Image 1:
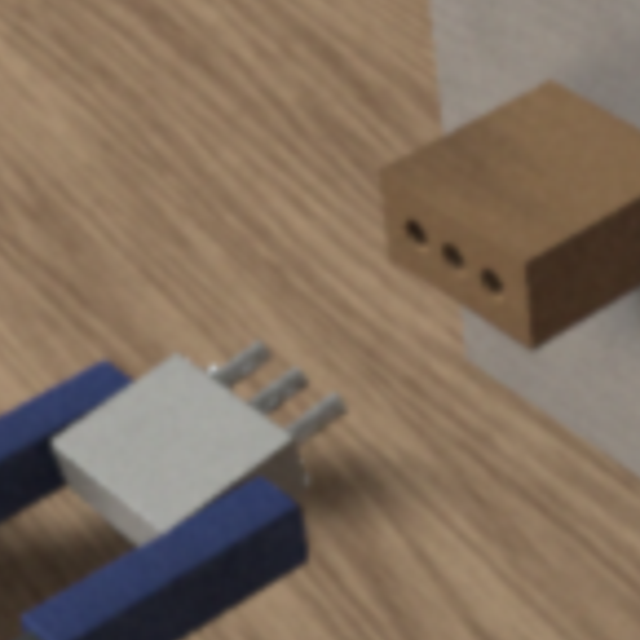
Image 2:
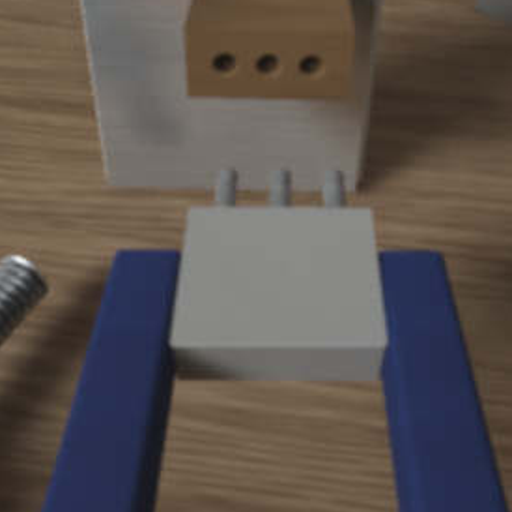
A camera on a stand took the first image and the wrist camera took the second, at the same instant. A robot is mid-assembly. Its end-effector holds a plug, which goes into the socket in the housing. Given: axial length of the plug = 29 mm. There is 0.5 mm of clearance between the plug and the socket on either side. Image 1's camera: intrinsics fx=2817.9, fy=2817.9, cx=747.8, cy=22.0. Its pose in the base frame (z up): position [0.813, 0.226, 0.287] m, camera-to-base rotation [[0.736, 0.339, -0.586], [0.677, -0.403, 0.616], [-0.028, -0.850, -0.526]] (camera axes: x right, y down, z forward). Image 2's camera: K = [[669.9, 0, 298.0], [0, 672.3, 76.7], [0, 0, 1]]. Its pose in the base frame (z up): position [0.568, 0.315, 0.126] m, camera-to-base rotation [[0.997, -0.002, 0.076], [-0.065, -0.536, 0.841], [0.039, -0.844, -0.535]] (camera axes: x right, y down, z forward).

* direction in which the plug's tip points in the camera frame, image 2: [-0.01, -0.65, 0.76]
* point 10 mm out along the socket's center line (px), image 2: (267, 96)
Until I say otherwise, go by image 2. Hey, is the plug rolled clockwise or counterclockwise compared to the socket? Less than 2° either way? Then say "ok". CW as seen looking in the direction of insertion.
ok
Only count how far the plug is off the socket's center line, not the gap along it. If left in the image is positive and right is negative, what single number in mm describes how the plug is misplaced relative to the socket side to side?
-2.4 mm
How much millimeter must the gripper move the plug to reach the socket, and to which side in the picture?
2.4 mm to the left
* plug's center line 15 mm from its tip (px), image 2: (279, 259)
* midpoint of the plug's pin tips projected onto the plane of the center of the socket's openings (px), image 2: (281, 77)
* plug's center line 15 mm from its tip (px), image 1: (209, 443)
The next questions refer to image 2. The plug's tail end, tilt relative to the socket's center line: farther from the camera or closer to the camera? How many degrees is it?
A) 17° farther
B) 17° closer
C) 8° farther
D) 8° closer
C
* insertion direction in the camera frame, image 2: [-0.01, -0.54, 0.84]
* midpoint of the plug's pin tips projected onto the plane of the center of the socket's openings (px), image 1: (466, 282)
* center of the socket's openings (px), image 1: (453, 259)
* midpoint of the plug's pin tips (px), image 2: (280, 175)
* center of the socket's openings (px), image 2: (268, 66)
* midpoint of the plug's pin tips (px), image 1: (301, 376)
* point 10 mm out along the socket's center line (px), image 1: (395, 292)
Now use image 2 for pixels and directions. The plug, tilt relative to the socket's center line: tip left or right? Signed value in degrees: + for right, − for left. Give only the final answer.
0
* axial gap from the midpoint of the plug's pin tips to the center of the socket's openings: 27.6 mm
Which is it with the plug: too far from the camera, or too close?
Too far from the camera, 2.5 mm.
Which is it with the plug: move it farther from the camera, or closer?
Move it closer to the camera, 2.5 mm.
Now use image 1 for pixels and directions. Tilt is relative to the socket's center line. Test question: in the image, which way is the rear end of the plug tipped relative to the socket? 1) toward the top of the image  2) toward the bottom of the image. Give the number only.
2
